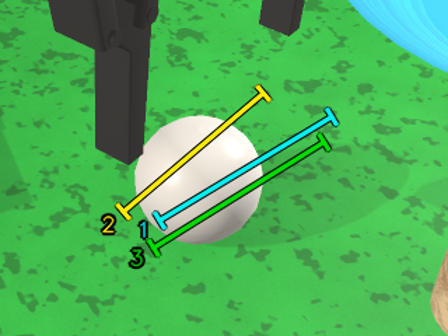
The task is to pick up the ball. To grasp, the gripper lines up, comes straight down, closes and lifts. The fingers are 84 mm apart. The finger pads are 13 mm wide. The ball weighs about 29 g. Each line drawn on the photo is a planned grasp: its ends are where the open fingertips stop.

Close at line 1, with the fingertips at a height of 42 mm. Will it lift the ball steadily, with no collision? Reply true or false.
false
